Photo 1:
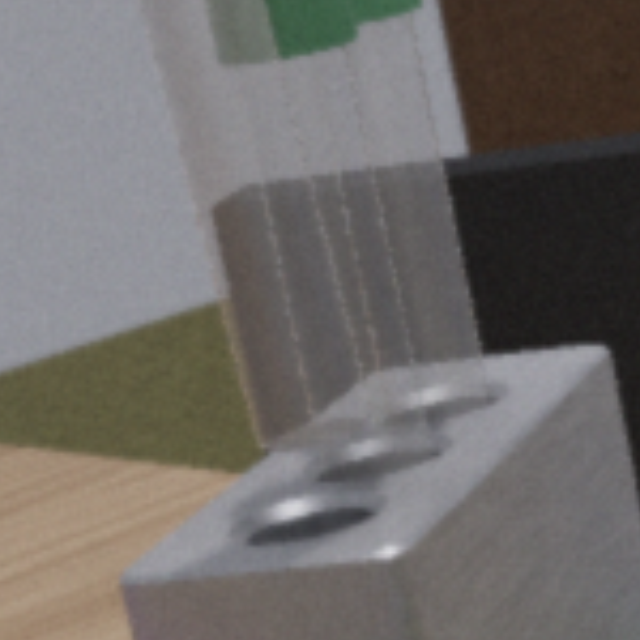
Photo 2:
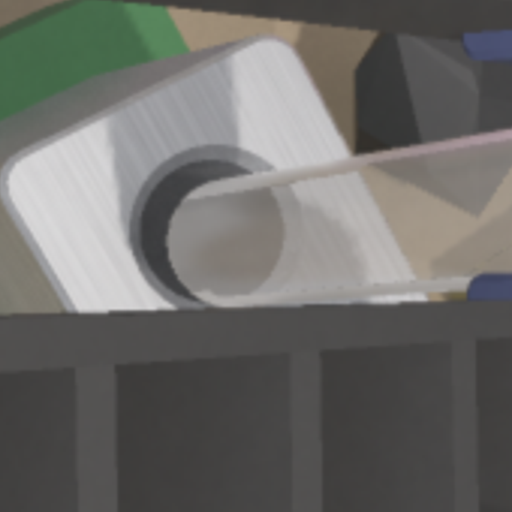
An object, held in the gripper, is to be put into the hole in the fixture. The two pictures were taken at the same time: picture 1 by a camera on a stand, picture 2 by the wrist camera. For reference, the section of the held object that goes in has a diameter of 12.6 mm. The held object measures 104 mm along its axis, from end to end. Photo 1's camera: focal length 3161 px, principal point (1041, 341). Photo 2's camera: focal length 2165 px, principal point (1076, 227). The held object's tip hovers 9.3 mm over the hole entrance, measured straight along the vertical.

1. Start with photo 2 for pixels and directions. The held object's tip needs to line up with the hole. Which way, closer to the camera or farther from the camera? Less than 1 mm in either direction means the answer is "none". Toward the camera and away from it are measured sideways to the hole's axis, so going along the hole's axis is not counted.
farther

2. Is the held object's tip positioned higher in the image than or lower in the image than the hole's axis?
lower

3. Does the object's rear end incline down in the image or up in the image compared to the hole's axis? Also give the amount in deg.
1° up

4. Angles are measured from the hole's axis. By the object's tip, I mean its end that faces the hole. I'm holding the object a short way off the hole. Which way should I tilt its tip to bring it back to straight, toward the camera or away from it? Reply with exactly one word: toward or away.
away

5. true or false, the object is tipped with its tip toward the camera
true

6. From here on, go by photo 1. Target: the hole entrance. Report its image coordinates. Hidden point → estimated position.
(308, 517)

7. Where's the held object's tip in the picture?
(316, 434)

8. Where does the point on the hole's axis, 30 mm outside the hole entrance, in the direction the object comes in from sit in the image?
(249, 254)

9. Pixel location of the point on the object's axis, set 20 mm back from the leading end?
(269, 259)

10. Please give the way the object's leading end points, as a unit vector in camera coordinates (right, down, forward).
[0.20, 0.95, 0.24]

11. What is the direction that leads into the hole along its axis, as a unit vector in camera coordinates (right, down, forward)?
[0.15, 0.96, 0.24]

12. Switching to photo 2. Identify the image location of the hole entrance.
(219, 231)

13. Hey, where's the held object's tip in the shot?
(227, 243)

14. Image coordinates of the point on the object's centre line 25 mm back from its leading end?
(344, 229)

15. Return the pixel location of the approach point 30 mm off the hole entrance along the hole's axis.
(342, 220)

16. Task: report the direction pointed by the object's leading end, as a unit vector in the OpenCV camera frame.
[-0.70, 0.06, 0.71]

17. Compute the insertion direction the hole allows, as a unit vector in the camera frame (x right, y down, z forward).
[-0.67, 0.03, 0.74]

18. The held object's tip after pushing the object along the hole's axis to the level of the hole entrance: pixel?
(192, 246)

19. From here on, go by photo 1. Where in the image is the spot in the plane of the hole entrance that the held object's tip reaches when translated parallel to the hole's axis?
(334, 514)

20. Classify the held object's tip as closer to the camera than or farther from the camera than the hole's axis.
closer

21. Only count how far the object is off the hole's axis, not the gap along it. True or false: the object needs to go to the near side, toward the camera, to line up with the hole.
False
